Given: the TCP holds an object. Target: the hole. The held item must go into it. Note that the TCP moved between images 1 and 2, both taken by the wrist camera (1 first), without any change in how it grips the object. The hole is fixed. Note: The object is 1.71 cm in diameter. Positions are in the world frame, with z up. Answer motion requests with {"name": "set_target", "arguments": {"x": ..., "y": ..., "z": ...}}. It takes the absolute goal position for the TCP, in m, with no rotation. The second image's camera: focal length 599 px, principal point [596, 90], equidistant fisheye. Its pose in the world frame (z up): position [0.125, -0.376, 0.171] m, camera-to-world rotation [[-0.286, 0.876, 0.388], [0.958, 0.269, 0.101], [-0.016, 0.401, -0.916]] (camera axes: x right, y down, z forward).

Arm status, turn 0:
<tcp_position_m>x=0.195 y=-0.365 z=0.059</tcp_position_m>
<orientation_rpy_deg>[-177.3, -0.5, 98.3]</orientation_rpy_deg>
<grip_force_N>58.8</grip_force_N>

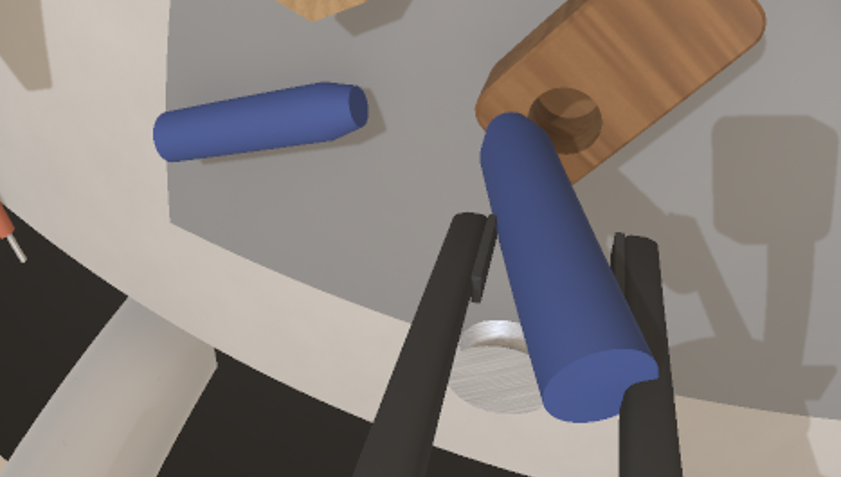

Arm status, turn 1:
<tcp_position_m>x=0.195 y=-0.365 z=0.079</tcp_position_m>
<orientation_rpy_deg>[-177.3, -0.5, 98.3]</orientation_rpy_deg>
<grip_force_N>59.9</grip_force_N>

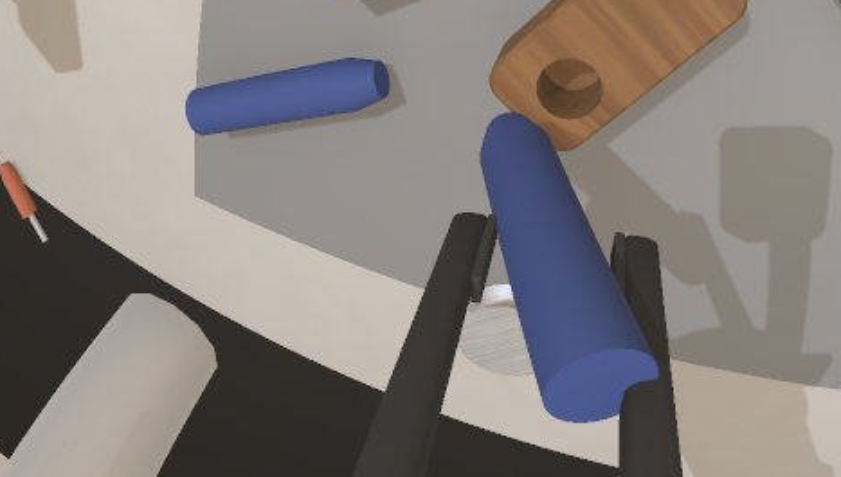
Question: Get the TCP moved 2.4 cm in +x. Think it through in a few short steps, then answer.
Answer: Now at x=0.195 y=-0.365 z=0.079
Move by x=0.024 y=0.000 z=0.000
x: 0.195 + 0.024 = 0.219
y: -0.365 + 0.000 = -0.365
z: 0.079 + 0.000 = 0.079
Answer: {"name": "set_target", "arguments": {"x": 0.219, "y": -0.365, "z": 0.079}}
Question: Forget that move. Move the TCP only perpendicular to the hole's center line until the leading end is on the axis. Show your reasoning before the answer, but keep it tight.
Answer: Now at x=0.195 y=-0.365 z=0.079
Move by x=-0.006 y=0.012 z=0.000
x: 0.195 - 0.006 = 0.189
y: -0.365 + 0.012 = -0.353
z: 0.079 + 0.000 = 0.079
Answer: {"name": "set_target", "arguments": {"x": 0.189, "y": -0.353, "z": 0.079}}
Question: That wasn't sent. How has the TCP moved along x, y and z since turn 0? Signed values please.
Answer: x=0.000 y=0.000 z=0.020
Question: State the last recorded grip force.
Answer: 59.9 N
